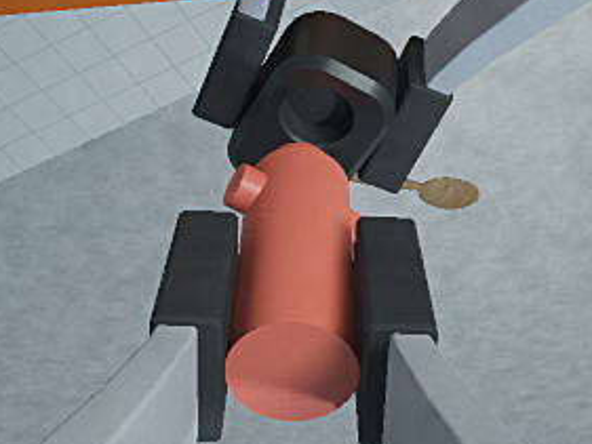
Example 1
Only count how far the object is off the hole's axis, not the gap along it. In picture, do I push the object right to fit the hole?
Yes
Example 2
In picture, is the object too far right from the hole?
No
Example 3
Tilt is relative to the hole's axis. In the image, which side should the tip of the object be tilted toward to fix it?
Right
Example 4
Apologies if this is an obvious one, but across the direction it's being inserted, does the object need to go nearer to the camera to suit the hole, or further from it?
nearer
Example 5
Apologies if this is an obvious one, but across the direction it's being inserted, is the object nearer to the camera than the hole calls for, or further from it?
further
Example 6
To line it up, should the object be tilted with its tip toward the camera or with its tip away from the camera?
Tilt it 7° with its tip toward the camera.
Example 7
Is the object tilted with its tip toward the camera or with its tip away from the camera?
It's tilted 7° with its tip away from the camera.
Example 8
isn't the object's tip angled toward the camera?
no
